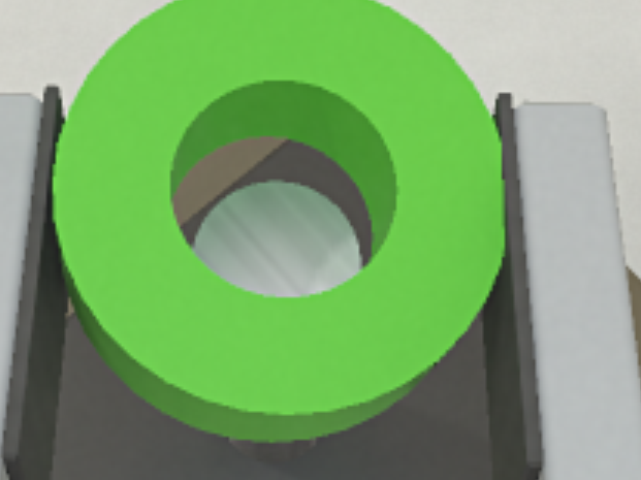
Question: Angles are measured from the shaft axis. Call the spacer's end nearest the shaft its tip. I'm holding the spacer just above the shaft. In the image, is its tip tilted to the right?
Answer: No

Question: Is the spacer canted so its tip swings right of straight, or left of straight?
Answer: Left

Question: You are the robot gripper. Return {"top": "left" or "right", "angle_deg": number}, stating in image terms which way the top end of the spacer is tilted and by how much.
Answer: {"top": "right", "angle_deg": 5}
